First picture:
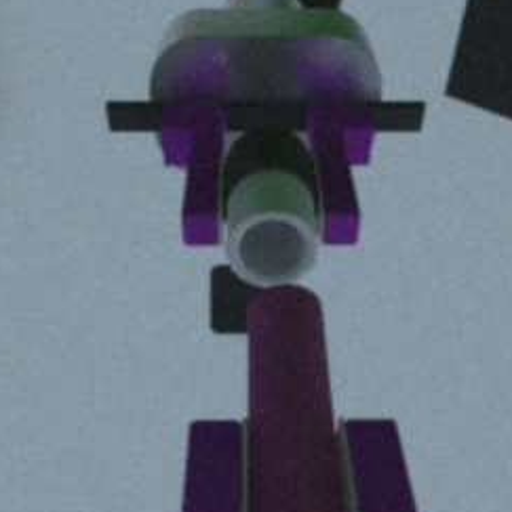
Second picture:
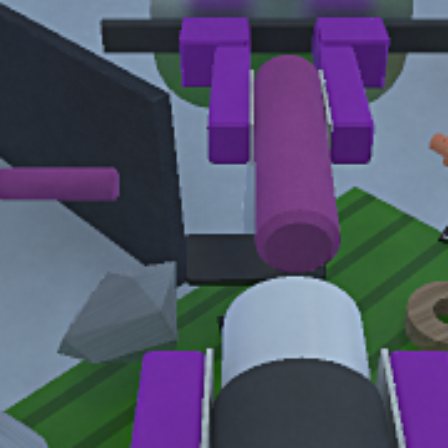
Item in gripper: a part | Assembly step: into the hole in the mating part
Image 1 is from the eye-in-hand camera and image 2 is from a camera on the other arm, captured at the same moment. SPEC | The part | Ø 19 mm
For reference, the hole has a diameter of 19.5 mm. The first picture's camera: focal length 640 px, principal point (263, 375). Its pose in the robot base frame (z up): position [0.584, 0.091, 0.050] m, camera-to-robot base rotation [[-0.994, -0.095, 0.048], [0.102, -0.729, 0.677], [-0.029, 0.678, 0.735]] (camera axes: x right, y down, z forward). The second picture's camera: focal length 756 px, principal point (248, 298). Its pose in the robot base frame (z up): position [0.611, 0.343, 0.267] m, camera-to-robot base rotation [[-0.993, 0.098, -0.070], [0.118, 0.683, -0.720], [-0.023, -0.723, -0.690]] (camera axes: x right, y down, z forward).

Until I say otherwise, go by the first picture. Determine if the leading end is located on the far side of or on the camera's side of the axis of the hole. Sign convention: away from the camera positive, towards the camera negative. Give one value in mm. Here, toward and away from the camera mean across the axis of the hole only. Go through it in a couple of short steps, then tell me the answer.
Leading end at (284, 306), hole at (272, 251)
Gap along the axis ≈ 26.2 mm
Pushed straight in, it lands at (281, 246)
Its miss has a component of 4.2 px towards the camera
Scale that way ≈ 2.9 px/mm
Offset = 4.2 / 2.9 = 1.4 mm
Answer: -1.4
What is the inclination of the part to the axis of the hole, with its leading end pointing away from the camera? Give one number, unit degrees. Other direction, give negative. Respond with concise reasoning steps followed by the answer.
Leading end at (284, 306)
50 mm back along its center line: (293, 473)
If it were straight, that would be at (294, 464)
The difference has a component of 8.8 px away from the camera
At about 2.83 px/mm, that's 8.8 / 2.83 = 3.1 mm
Its tail end leans asin(3.1 / 50) = 4° that way, so its leading end points towards the camera
Answer: -4
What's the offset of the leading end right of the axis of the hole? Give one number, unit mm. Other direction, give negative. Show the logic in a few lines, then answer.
Leading end at (284, 306), hole at (272, 251)
Gap along the axis ≈ 26.2 mm
Pushed straight in, it lands at (281, 246)
Its miss has a component of 9.3 px right
Scale that way ≈ 3.49 px/mm
Offset = 9.3 / 3.49 = 2.7 mm
Answer: 2.7
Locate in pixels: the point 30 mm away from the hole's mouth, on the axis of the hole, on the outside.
(275, 320)
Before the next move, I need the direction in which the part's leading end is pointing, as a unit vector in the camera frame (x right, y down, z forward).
[-0.01, -0.77, 0.64]
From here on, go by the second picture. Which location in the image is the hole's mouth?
(292, 326)
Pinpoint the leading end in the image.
(298, 248)
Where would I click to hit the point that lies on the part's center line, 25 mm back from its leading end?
(293, 179)
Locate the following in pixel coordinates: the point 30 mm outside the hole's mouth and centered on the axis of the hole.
(286, 232)
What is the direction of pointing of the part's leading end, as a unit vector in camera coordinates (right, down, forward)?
[0.00, 0.72, -0.69]
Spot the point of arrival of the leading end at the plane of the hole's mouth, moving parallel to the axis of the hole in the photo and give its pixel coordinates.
(304, 332)
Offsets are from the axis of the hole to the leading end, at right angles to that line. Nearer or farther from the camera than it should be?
farther
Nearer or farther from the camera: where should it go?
nearer
